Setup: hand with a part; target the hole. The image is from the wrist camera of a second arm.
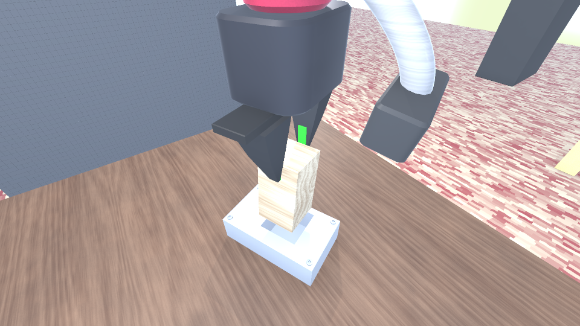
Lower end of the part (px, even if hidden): (285, 211)
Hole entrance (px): (287, 220)
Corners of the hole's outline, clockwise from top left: (282, 200), (314, 215), (294, 244), (260, 225)
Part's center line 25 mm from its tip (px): (286, 193)
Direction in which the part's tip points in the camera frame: [-0.06, 0.80, 0.60]
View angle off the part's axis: 42°
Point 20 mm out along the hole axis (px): (287, 207)
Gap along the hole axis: 12.6 mm
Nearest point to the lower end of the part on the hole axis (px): (287, 212)
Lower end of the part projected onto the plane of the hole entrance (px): (285, 219)
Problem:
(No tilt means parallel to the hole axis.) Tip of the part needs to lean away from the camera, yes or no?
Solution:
Yes
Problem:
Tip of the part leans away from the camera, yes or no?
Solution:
No
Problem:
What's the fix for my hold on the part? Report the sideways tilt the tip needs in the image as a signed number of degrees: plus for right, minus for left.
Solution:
4°
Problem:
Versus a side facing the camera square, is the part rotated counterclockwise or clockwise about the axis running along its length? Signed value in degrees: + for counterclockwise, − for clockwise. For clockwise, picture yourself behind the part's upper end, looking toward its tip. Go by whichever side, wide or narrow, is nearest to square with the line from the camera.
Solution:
-30
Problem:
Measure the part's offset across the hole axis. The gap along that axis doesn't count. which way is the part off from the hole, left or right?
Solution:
left
